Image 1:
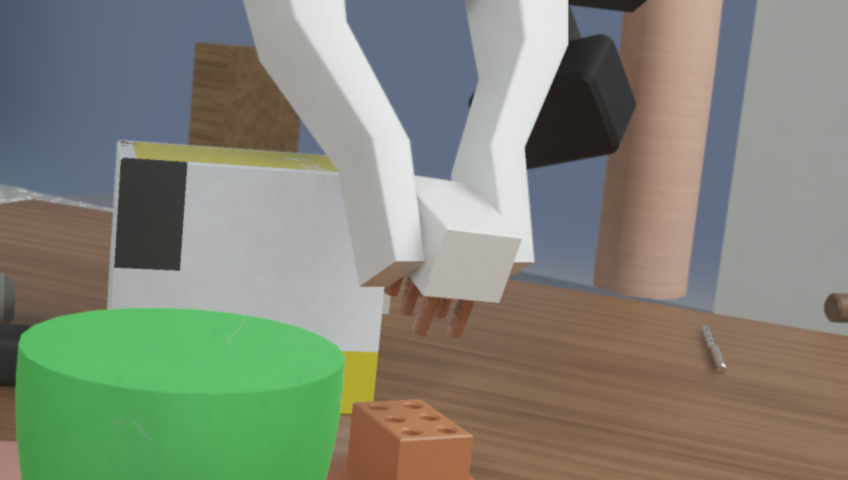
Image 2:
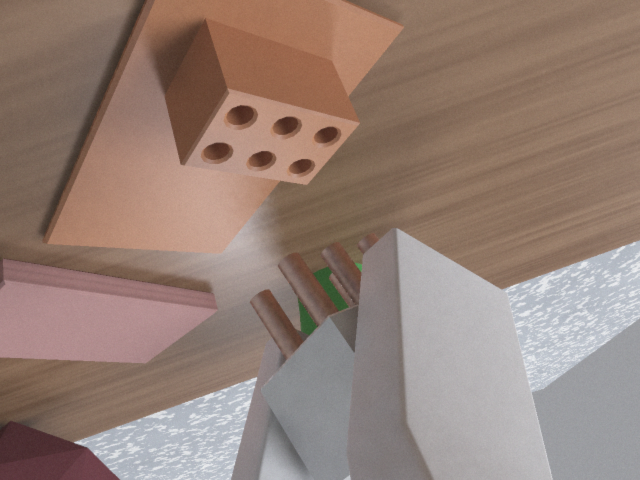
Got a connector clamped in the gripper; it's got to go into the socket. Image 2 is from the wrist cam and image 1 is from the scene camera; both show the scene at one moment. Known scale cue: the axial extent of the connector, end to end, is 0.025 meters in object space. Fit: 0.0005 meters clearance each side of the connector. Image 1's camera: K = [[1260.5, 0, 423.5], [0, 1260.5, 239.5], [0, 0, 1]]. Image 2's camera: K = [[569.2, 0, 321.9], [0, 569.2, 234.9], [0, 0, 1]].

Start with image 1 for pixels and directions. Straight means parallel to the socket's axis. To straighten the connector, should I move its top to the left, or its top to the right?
Top to the left
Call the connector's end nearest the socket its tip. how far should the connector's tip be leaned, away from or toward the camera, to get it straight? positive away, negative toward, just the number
-12°
